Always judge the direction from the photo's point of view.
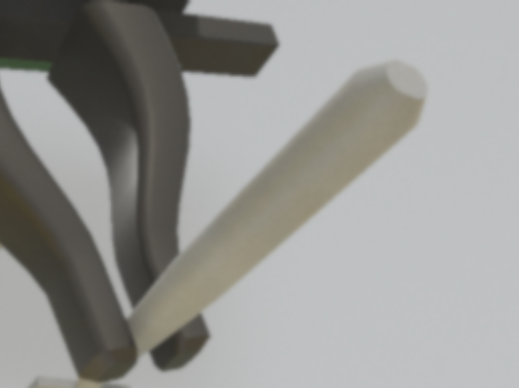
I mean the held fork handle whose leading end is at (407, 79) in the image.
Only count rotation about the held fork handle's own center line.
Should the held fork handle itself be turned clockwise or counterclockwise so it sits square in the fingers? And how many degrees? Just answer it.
Counterclockwise, 17°
